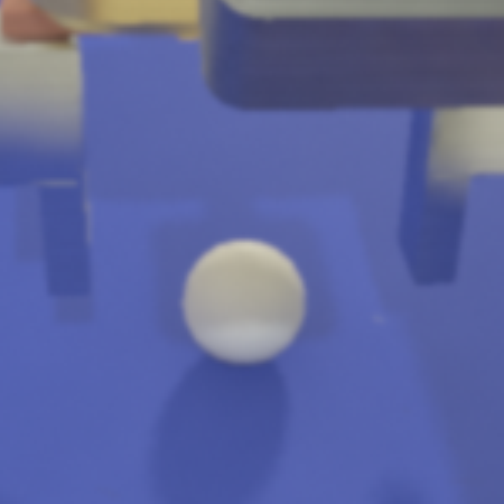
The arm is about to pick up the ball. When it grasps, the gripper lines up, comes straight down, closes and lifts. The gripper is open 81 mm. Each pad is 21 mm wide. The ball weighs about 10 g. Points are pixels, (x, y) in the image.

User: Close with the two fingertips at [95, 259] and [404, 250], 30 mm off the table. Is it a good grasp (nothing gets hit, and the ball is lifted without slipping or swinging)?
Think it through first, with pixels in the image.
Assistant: Way in: clear.
The fingers overlap it by 2 mm from their tips.
They meet a corner or a slope.
That's too steep for friction to hold.
Answer: No
